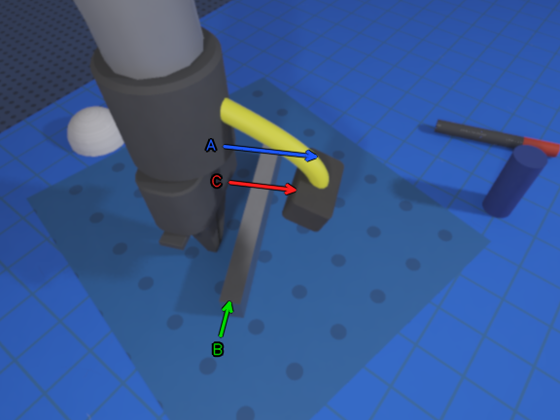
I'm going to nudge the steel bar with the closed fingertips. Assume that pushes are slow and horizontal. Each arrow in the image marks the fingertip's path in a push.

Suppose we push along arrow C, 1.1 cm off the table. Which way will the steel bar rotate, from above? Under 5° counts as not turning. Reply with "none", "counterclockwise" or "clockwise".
clockwise
